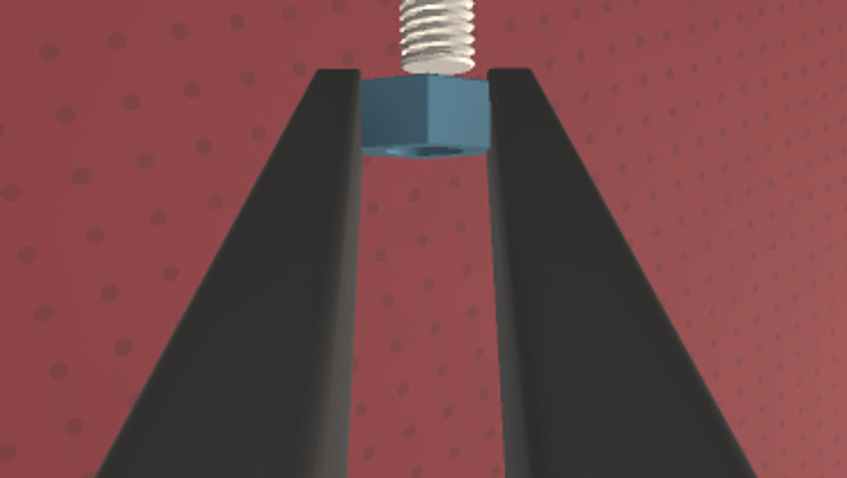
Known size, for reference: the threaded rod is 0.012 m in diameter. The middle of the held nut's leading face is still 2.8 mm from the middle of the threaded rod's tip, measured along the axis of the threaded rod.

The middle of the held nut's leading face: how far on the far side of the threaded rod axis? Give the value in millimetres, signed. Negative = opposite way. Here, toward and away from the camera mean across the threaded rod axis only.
1.3
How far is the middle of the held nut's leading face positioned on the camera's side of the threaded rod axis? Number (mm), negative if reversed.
-1.3
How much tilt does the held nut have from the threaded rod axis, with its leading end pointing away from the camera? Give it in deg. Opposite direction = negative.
0
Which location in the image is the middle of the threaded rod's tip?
[437, 67]
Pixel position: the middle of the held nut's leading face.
[424, 87]
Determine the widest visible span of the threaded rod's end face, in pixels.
73 px
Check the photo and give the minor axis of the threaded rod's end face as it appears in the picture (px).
16 px
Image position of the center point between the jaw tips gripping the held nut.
[424, 90]
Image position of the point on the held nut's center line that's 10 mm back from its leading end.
[424, 150]
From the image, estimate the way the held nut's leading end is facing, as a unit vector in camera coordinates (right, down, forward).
[-0.01, -0.99, 0.12]
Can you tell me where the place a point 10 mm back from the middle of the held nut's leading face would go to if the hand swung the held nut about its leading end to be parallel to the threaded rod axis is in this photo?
[424, 150]
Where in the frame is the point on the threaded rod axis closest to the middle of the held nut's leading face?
[437, 85]
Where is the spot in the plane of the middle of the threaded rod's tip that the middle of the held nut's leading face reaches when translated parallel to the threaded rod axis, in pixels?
[424, 69]
